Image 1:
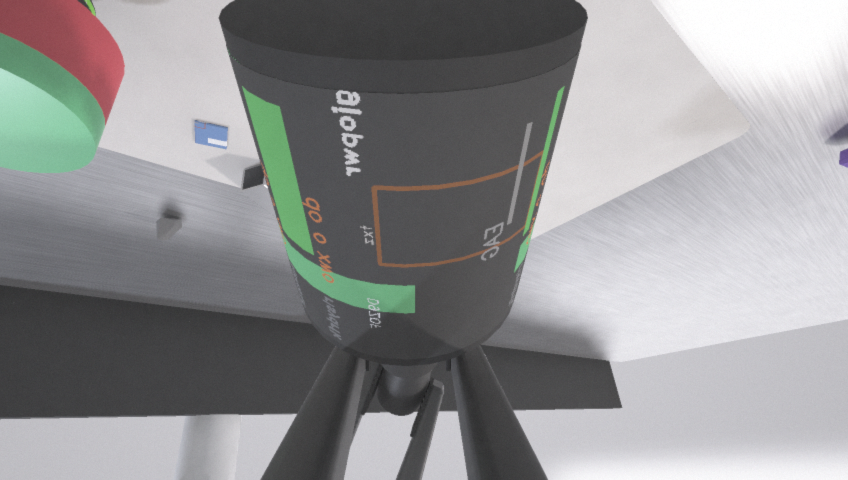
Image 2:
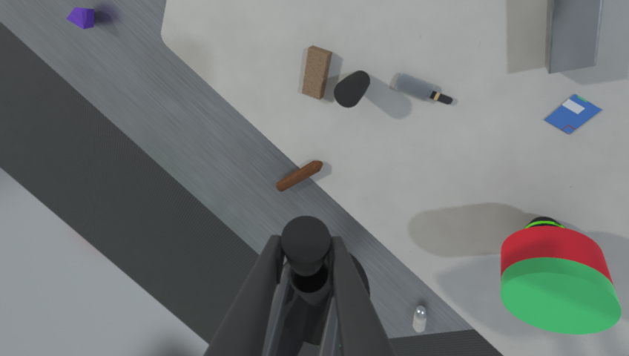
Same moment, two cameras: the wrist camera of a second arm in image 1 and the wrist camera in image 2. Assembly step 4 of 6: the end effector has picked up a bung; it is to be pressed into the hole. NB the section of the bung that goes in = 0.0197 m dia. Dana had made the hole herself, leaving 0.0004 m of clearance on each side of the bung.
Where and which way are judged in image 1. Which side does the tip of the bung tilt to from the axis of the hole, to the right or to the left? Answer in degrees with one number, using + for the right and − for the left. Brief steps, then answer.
Tip at (412, 357)
30 mm back along its center line: (400, 391)
If it were straight, that would be at (412, 394)
The difference has a component of 12.0 px to the left
At about 2.27 px/mm, that's 12.0 / 2.27 = 5.3 mm
Its rear end leans asin(5.3 / 30) = 10° that way, so its tip points to the right
Answer: 10
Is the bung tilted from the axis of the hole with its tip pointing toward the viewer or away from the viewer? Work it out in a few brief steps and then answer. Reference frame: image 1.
Tip at (412, 357)
30 mm back along its center line: (400, 391)
If it were straight, that would be at (412, 394)
The difference has a component of 3.3 px away from the viewer
At about 2.16 px/mm, that's 3.3 / 2.16 = 1.5 mm
Its rear end leans asin(1.5 / 30) = 3° that way, so its tip points toward the viewer
Answer: Toward
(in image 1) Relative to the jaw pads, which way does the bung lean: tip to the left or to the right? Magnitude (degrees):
0 deg
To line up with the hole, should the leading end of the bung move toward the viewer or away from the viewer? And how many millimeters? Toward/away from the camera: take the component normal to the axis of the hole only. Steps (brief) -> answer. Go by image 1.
Image 1: tip at (412, 357), hole at (409, 350)
Image 2: tip at (306, 259), hole at (309, 273)
Let g be the gap along the axis, d the offset away from image 1's camera, and s the offset to the right in image 1
s ≈ 1.2 mm
In image 1 it looks 2.7 mm out along the axis: 0.54 g - 0.84 d + 0.01 s = 2.7
In image 2 it looks 6.2 mm out along the axis: 0.31 g + 0.54 d + 0.78 s = 6.2
Solving: g = 10.6 mm, d = 3.6 mm
Answer: Toward, 3.6 mm
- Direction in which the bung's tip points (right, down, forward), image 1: [0.18, -0.70, -0.70]
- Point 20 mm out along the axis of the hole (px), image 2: (301, 261)
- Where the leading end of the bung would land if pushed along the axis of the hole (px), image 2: (309, 265)
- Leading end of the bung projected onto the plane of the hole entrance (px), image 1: (412, 341)
